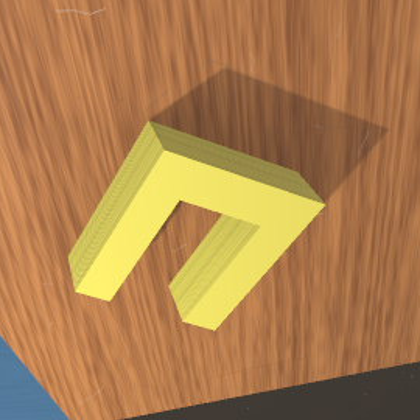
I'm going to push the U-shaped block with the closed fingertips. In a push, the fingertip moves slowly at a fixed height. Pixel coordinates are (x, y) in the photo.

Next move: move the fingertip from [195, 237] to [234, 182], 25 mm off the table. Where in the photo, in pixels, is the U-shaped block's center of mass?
[191, 223]

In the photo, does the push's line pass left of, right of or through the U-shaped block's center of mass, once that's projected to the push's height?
Through it

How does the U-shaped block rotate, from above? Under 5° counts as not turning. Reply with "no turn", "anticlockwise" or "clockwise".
no turn
